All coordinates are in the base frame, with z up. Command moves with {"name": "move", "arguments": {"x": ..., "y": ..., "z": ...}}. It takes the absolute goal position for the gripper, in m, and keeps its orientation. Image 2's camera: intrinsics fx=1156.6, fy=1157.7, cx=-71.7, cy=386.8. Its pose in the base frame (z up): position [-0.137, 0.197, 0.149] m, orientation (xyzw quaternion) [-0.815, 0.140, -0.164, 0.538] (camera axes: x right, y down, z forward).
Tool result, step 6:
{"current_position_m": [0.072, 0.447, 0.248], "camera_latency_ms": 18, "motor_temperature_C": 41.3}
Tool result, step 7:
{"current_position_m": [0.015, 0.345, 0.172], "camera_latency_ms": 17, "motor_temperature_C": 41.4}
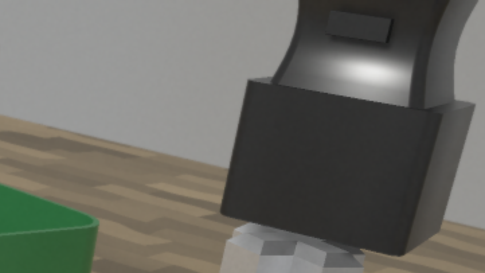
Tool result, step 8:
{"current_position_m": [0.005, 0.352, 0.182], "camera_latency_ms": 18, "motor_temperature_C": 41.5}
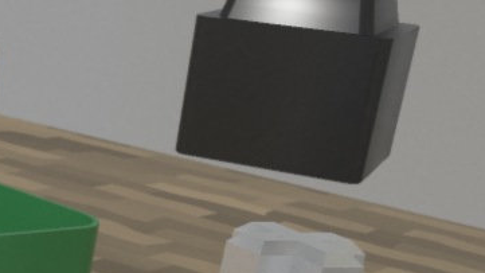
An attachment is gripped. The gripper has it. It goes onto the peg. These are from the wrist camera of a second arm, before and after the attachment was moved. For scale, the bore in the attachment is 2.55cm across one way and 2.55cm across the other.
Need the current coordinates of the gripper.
[0.005, 0.352, 0.182]
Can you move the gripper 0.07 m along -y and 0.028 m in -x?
{"name": "move", "arguments": {"x": -0.023, "y": 0.282, "z": 0.182}}
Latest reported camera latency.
18 ms
